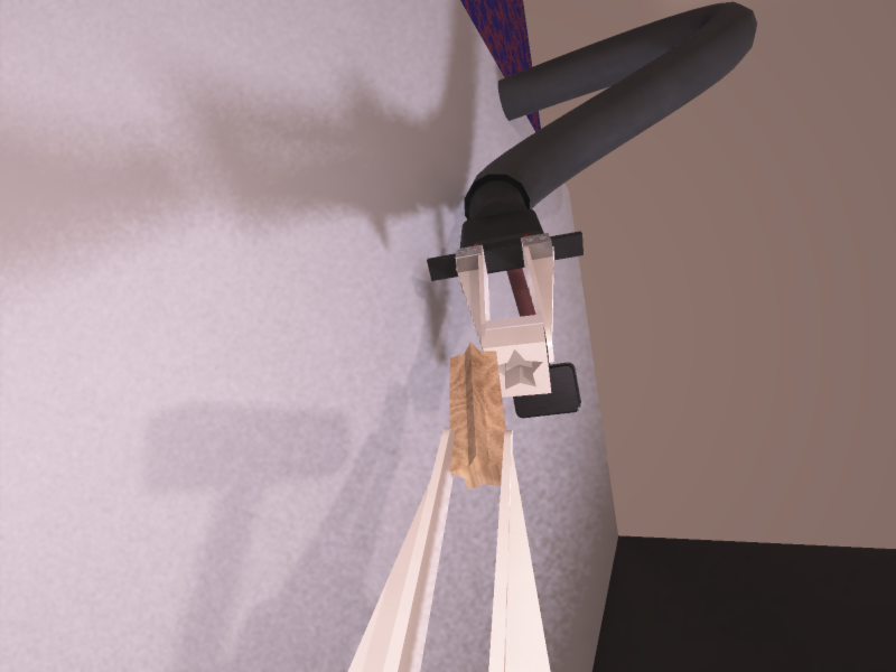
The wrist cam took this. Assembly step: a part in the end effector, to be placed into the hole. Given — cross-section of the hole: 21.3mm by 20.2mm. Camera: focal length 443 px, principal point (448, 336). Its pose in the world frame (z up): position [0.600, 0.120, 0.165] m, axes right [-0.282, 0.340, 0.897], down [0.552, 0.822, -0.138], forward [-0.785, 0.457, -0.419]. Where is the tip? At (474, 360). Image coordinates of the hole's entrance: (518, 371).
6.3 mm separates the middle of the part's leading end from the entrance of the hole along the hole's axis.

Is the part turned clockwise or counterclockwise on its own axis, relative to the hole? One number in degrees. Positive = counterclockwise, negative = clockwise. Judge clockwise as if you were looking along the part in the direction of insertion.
-1
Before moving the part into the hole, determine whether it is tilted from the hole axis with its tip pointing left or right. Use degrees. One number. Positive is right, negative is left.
-6
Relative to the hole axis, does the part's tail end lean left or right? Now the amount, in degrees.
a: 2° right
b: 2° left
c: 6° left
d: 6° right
d
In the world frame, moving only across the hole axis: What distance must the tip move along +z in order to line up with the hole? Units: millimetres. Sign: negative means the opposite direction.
14.0
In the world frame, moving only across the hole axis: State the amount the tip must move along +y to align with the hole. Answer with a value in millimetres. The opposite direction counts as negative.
14.2
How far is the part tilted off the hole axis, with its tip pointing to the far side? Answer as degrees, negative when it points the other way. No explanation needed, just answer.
-8
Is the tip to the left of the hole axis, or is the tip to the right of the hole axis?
left
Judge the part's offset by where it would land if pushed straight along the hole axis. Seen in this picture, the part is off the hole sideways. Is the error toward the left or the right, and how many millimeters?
Toward the left, 18.0 mm
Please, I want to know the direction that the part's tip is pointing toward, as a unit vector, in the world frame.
[-0.96, -0.16, -0.23]
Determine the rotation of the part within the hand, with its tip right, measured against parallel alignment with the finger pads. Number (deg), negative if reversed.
-8
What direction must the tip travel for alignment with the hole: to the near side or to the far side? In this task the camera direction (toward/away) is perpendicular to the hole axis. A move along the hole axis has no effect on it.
far side
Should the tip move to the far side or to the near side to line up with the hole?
far side
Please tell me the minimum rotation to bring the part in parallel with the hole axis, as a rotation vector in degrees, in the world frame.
[2, 3, -9]
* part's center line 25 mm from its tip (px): (477, 407)
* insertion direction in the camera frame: [0.12, -0.52, 0.85]
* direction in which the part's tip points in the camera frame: [0.00, -0.63, 0.78]
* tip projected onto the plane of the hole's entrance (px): (475, 351)
